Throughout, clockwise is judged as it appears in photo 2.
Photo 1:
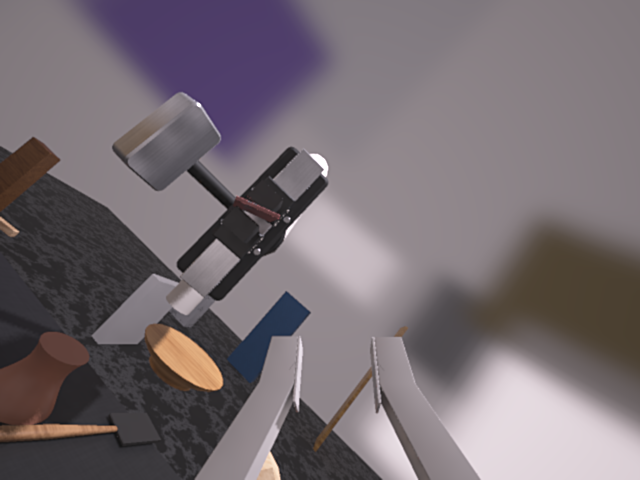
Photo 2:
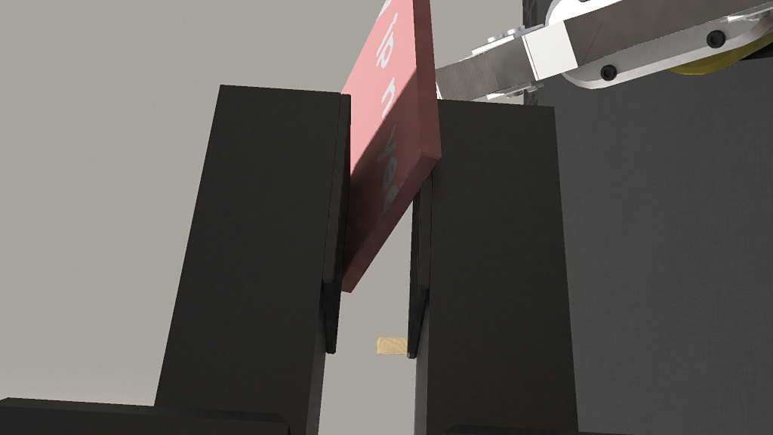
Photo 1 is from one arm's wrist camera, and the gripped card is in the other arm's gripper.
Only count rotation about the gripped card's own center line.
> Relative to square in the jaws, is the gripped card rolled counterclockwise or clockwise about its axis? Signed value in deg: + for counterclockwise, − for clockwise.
-19
